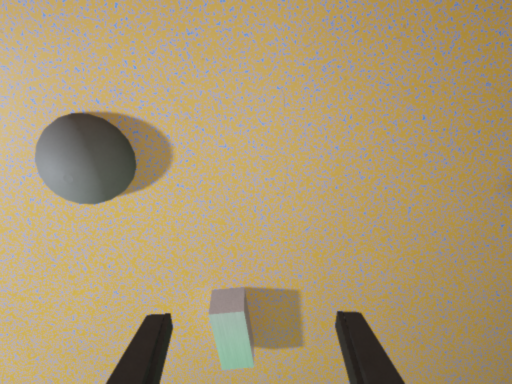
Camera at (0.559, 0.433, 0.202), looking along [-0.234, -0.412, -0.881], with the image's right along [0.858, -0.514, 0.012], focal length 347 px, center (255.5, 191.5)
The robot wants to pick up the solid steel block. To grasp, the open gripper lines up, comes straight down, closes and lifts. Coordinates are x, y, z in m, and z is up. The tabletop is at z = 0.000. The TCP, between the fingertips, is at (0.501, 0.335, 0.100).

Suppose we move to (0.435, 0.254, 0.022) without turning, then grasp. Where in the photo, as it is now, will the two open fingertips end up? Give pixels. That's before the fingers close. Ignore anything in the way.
(189, 333) and (279, 332)

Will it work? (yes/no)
yes
